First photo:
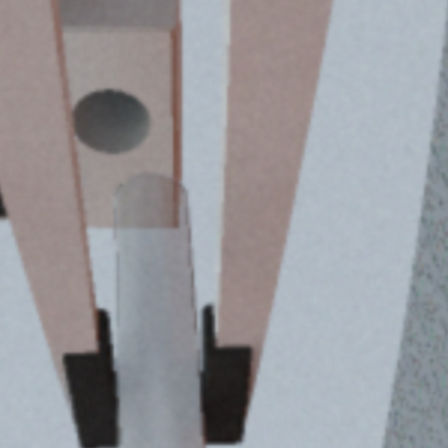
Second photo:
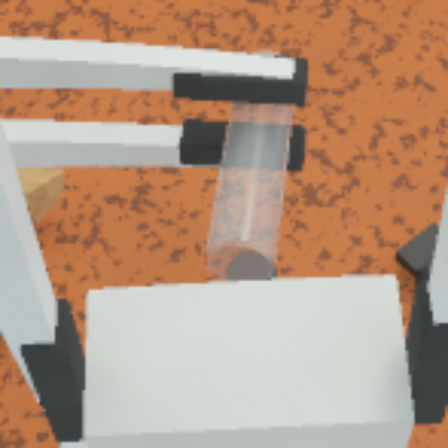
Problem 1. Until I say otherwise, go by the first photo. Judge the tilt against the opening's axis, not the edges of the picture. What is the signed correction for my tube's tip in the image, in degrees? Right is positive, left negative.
6°
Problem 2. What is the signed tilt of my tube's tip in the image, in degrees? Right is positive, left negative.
-6°
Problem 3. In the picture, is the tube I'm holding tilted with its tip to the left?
Yes
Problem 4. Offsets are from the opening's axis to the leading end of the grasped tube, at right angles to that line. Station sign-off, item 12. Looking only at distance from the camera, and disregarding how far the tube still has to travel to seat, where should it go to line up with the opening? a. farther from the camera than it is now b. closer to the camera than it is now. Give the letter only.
b
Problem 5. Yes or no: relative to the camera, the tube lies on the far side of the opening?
Yes
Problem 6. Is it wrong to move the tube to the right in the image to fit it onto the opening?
Yes
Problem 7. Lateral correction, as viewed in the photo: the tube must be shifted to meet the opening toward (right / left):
Left
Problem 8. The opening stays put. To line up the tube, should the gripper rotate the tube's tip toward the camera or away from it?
Rotate the tip 8° away from the camera.
